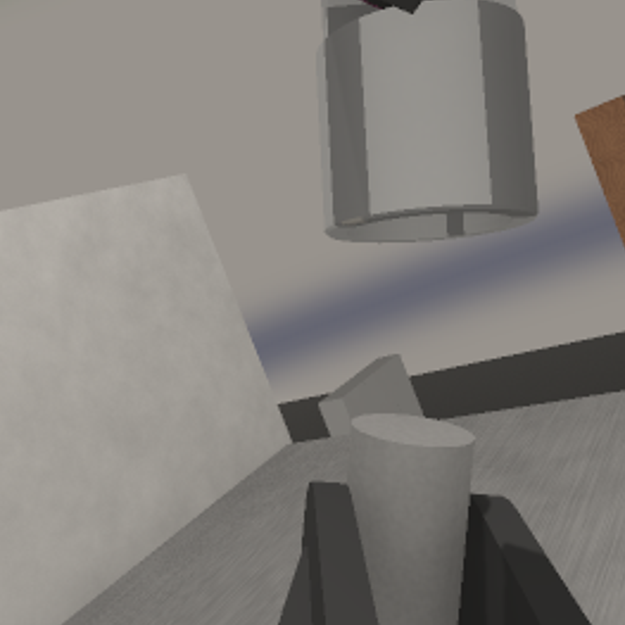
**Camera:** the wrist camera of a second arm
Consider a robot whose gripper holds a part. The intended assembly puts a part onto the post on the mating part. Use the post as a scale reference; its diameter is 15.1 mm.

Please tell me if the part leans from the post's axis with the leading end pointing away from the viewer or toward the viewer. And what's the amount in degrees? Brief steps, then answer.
If it were straight, the part would be seen about 92° from end-on
It's seen about 99° from end-on
Its back end leans 99 - 92 = 7° away from the viewer, so its leading end points toward the viewer
So: toward, 7 degrees

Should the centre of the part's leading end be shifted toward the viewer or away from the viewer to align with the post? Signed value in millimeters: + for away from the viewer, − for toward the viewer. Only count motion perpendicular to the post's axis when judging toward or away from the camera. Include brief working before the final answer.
Leading end at (427, 228), post at (411, 429)
Gap along the axis ≈ 24.9 mm
Pushed straight on, it lands at (406, 470)
Its miss has a component of 41.6 px toward the viewer
Scale that way ≈ 2.34 px/mm
Offset = 41.6 / 2.34 = 17.8 mm
So: 17.8
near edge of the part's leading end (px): (426, 210)
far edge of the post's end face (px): (412, 415)
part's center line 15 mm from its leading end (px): (417, 82)
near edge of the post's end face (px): (410, 444)
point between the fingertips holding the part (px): (393, 25)
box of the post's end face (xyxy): [351, 413, 474, 447]
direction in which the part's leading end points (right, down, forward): [0.04, 1.00, -0.08]
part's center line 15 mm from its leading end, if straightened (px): (440, 75)
